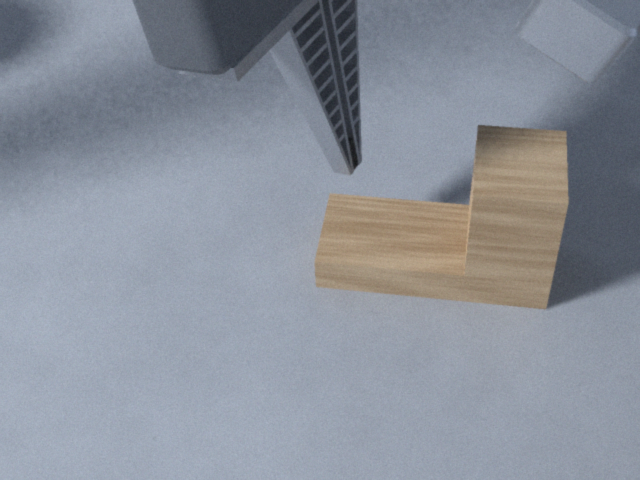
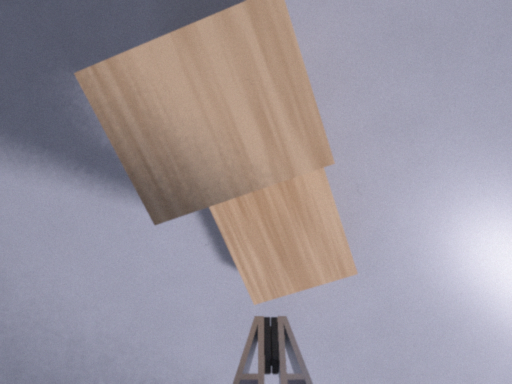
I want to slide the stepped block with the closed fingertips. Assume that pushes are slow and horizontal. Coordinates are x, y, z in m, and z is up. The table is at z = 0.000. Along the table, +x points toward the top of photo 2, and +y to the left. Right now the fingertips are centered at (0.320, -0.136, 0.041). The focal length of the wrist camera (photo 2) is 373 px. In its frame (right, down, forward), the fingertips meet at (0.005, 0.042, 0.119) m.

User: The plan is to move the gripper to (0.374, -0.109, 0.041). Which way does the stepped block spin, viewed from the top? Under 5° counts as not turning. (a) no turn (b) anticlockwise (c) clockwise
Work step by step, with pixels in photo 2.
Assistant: The push goes from (270, 324) to (169, 162).
In photo 2, it goes mostly up.
The center of mass is at (244, 143). Projected to the push's height, it's at (242, 160).
The push's line passes left of the center of mass.
Pushing up, left of the center of mass, turns it clockwise.
Answer: c
